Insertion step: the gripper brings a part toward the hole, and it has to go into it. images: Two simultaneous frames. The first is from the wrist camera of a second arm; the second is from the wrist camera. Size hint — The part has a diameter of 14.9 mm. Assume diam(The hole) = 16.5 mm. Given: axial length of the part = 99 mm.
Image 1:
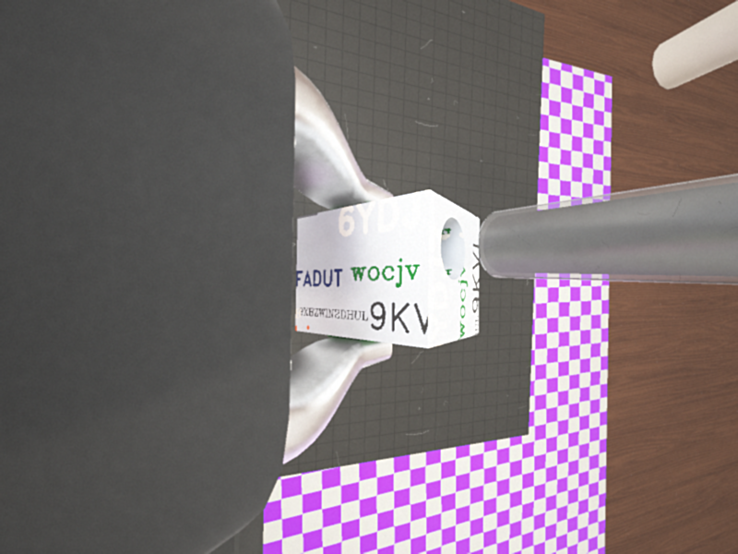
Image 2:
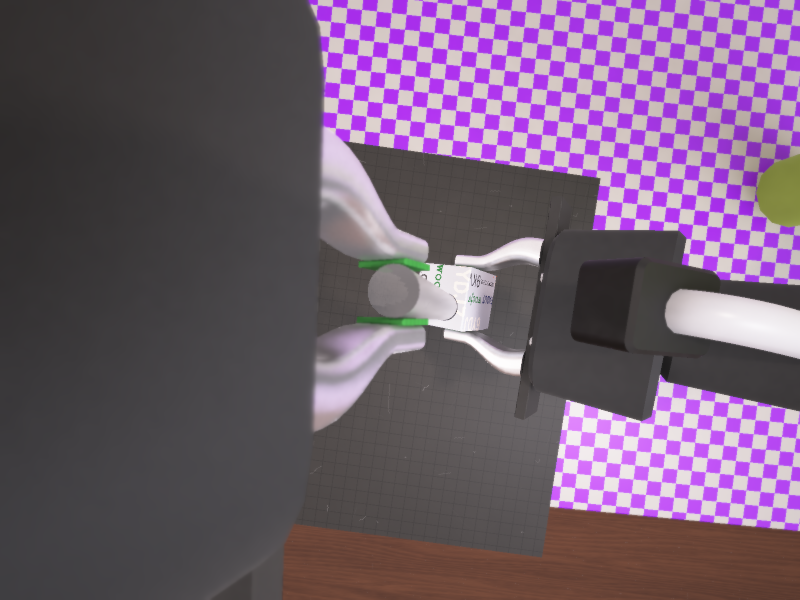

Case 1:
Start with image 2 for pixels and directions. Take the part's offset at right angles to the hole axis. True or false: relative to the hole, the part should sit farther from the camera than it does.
True
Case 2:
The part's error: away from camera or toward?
Toward the camera.
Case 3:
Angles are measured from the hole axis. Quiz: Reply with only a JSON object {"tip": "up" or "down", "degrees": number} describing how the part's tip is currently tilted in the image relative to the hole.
{"tip": "down", "degrees": 2}
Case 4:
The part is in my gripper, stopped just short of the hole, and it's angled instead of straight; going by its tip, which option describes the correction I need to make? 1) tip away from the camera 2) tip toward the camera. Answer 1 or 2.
2
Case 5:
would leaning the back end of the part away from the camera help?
yes
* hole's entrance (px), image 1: (453, 248)
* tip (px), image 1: (495, 244)
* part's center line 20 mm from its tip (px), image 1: (597, 238)
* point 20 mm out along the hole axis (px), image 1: (538, 242)
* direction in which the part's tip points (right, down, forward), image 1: [-0.58, -0.05, 0.82]
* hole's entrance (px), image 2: (444, 306)
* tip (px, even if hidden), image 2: (443, 306)
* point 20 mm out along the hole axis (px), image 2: (428, 305)
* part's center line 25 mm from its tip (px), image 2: (436, 304)
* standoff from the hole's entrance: 11.9 mm
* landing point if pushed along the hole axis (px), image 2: (452, 307)
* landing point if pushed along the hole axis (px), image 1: (446, 248)
